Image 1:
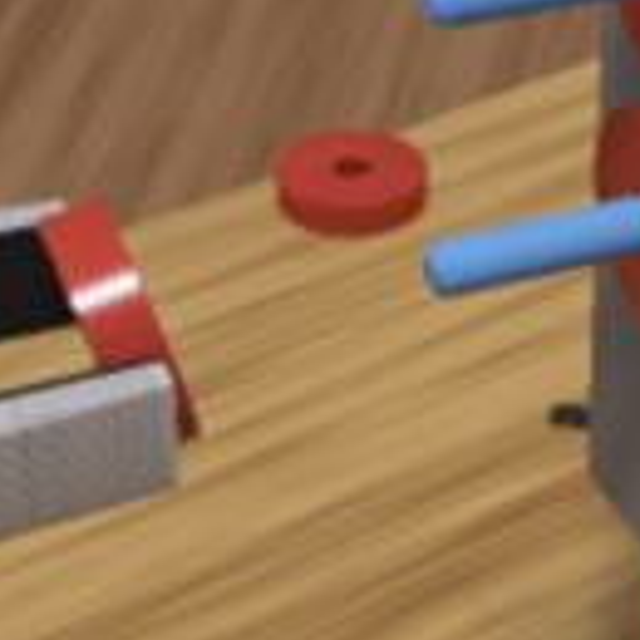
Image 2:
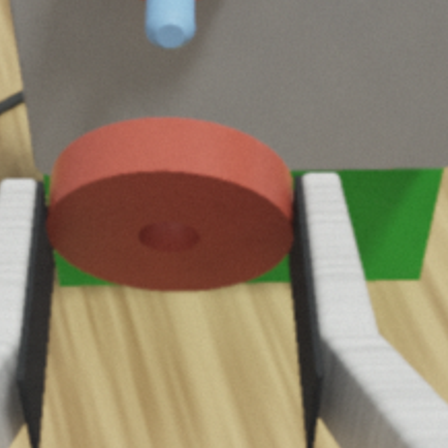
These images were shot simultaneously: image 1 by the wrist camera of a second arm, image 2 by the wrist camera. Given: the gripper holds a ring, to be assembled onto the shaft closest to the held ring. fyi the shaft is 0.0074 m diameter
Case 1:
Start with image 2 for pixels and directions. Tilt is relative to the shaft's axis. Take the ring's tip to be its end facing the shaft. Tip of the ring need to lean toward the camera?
No

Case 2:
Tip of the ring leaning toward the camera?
Yes

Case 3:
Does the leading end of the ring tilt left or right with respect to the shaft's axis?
right

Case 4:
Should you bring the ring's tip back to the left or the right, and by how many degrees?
The left, 3°

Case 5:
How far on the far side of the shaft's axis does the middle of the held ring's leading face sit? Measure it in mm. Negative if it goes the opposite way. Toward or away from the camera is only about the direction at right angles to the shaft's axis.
-3
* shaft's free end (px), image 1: [429, 273]
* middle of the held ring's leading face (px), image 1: [149, 317]
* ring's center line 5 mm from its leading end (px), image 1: [109, 333]
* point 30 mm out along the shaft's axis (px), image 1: [194, 327]
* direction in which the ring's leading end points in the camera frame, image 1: [0.87, -0.39, 0.29]
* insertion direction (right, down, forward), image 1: [0.85, -0.23, 0.48]
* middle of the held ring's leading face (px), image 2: [171, 186]
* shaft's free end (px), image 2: [170, 35]
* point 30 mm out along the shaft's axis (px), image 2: [171, 174]
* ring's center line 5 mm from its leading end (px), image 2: [170, 219]
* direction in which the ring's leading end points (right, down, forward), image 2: [0.05, -0.89, 0.44]
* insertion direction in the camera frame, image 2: [0.00, -0.76, 0.65]
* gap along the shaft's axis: 35 mm
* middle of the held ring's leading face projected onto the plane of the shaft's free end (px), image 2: [170, 19]
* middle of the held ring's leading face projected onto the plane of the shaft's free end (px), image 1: [429, 254]

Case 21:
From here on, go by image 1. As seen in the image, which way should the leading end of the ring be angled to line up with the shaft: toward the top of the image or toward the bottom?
bottom

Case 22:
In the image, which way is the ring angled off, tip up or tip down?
Tip up
